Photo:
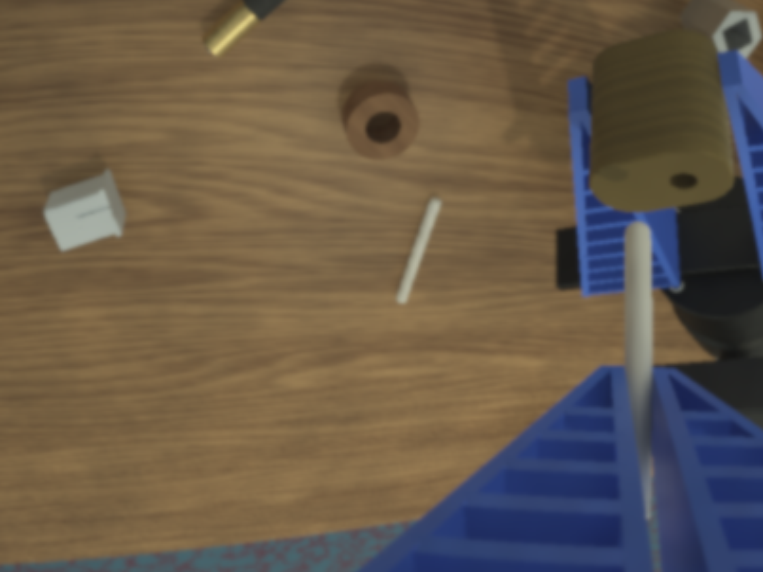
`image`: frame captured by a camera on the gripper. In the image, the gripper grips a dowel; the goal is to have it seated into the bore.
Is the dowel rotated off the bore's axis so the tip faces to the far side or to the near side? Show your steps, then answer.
Tip at [637, 223]
30 mm back along its center line: [638, 370]
If it were straight, that would be at [636, 372]
The difference has a component of 1.8 px to the near side
At about 1.52 px/mm, that's 1.8 / 1.52 = 1.2 mm
Its tail end leans asin(1.2 / 30) = 2° that way, so its tip points to the far side
Answer: Far side
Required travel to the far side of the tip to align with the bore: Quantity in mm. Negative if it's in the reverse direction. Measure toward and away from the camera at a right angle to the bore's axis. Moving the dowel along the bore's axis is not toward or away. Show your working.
Tip at [637, 223], bore at [683, 182]
Gap along the axis ≈ 9.6 mm
Pushed straight in, it lands at [637, 182]
Its miss has a component of 0.1 px to the far side
Scale that way ≈ 2.64 px/mm
Offset = 0.1 / 2.64 = 0.0 mm
Answer: 0.0
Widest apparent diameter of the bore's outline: 29 px
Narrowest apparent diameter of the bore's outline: 15 px
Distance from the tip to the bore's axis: 9.2 mm
